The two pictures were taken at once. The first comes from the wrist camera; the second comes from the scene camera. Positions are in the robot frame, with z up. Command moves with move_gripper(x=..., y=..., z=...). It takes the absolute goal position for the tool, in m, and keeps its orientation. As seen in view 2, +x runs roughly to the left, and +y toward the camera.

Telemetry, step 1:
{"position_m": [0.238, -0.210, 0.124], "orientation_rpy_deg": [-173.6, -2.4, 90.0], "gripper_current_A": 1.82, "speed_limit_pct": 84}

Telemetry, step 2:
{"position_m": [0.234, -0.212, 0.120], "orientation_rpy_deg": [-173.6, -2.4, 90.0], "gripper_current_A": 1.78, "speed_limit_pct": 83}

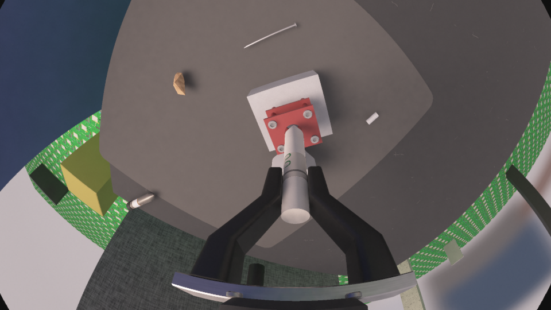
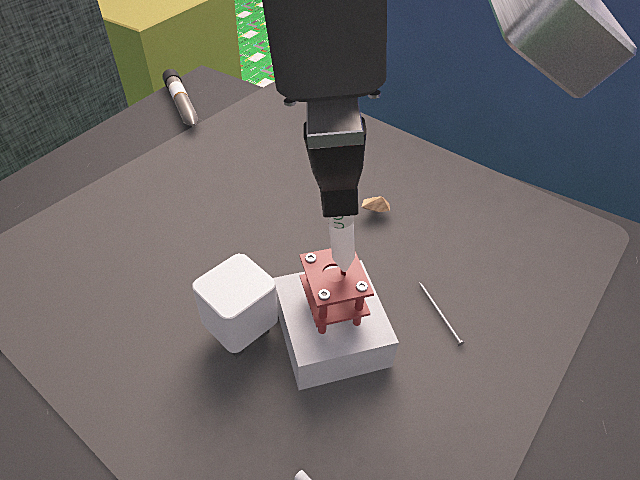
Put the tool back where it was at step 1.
move_gripper(x=0.238, y=-0.210, z=0.124)
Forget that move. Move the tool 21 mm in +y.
move_gripper(x=0.234, y=-0.191, z=0.120)
